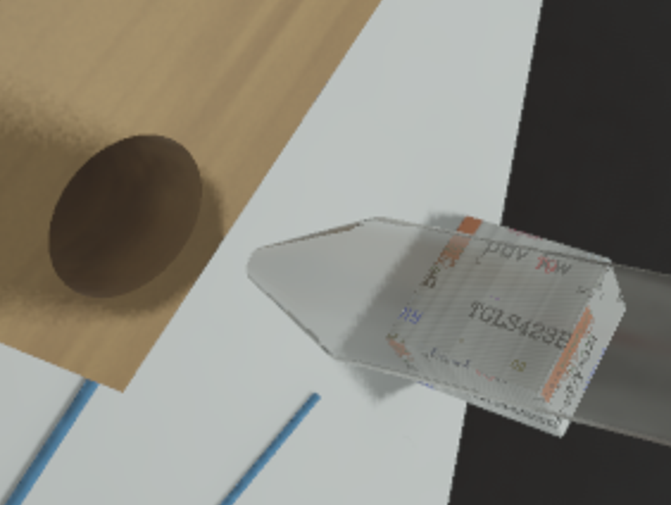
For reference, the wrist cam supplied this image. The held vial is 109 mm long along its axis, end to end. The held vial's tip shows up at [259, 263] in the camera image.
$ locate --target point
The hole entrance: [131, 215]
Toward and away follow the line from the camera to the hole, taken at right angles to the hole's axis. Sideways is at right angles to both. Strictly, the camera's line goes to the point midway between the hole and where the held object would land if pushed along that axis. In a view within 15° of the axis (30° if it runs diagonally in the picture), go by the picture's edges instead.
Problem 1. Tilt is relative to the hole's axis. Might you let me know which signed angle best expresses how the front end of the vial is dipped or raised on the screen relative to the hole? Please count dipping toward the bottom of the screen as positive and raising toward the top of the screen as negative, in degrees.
+5°
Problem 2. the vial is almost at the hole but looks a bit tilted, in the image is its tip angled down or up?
its tip is angled down.
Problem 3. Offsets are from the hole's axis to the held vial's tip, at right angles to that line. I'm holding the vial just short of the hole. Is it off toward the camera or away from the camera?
It's off away from the camera.
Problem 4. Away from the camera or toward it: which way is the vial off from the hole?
away
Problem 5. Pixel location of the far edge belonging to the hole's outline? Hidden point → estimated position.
[189, 236]
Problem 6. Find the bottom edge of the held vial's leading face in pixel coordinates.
[252, 280]
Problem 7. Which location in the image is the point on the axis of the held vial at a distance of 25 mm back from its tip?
[409, 298]
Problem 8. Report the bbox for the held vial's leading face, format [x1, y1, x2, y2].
[246, 246, 272, 281]
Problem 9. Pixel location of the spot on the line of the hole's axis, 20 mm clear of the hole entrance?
[253, 258]
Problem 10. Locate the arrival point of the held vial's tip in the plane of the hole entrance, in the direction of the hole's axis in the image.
[227, 252]
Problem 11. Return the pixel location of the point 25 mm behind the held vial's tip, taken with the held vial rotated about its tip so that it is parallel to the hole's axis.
[403, 314]
